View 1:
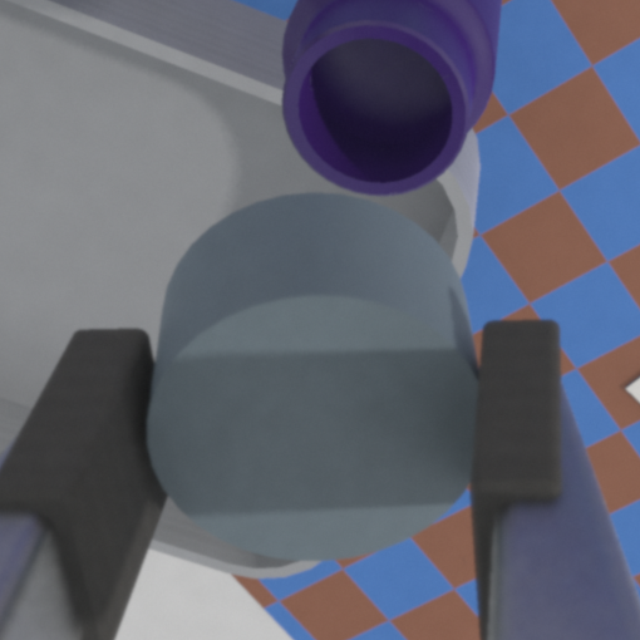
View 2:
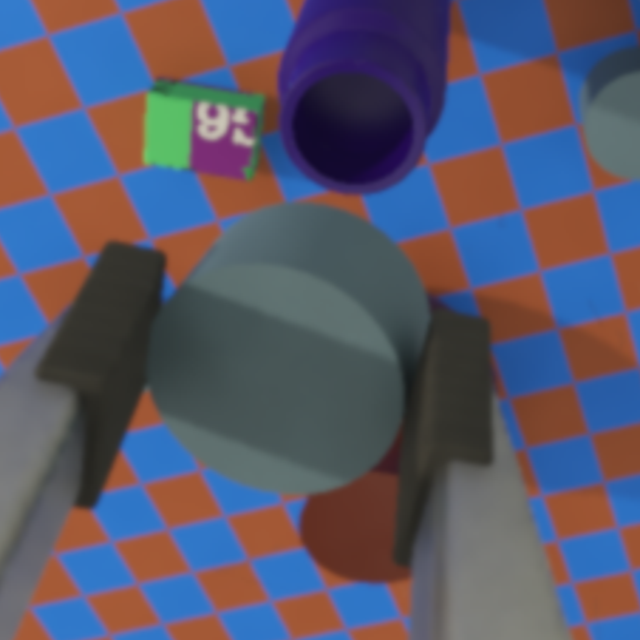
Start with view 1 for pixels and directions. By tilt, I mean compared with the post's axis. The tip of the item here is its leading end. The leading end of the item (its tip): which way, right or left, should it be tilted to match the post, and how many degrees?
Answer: Right, 9°
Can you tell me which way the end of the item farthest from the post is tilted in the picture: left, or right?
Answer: Right
